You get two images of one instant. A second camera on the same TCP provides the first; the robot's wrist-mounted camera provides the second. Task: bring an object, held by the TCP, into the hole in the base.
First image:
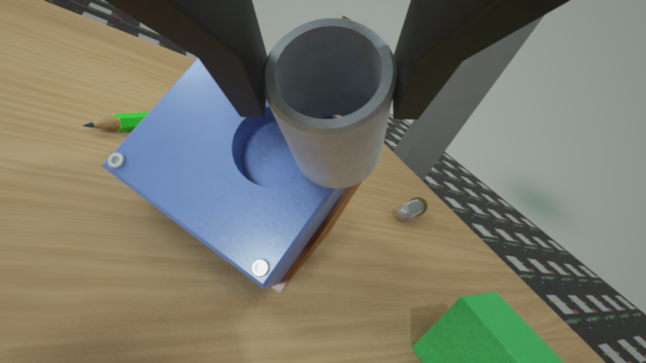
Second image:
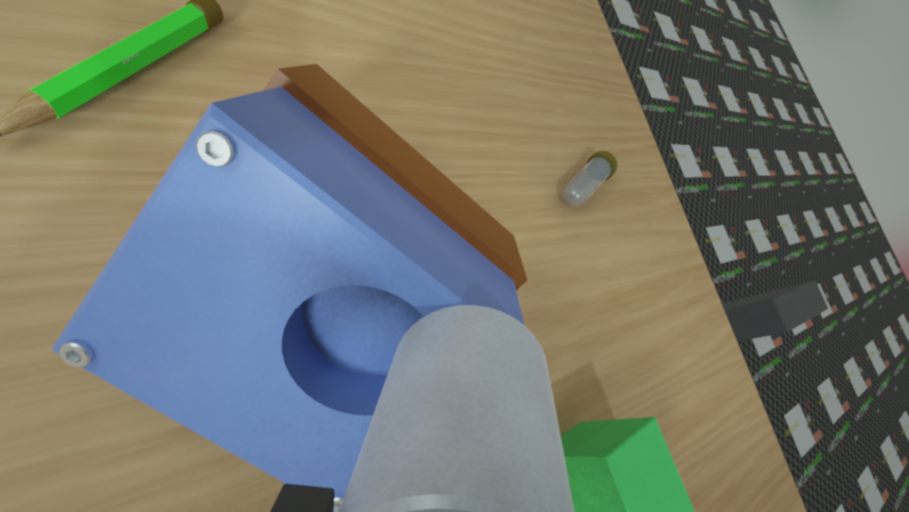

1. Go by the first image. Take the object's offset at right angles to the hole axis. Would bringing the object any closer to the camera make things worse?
Yes
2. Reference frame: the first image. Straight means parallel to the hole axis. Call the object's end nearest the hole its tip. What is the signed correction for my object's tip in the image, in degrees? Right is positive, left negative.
-4°
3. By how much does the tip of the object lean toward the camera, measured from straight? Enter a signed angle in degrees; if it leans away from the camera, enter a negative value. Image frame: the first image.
3°
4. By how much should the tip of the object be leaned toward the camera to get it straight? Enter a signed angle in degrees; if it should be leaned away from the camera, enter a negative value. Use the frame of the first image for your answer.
-3°
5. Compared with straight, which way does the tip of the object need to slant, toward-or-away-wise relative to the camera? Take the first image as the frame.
Away from the camera
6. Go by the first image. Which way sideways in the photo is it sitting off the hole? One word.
right
